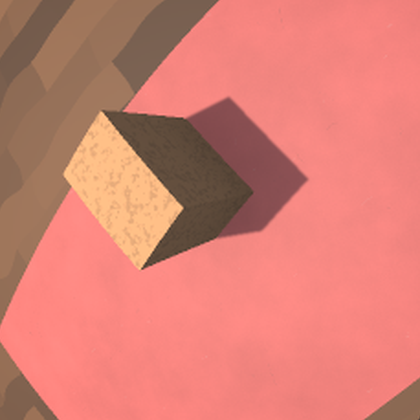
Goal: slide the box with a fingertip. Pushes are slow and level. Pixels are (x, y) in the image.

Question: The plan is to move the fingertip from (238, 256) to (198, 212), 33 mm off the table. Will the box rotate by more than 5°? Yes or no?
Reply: No
